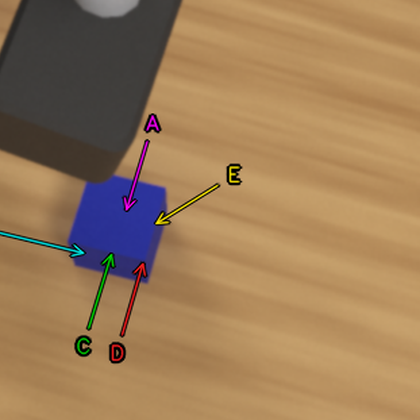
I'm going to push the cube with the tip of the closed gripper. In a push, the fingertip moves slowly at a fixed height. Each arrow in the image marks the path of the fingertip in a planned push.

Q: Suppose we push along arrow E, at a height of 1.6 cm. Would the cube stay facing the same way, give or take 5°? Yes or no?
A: Yes
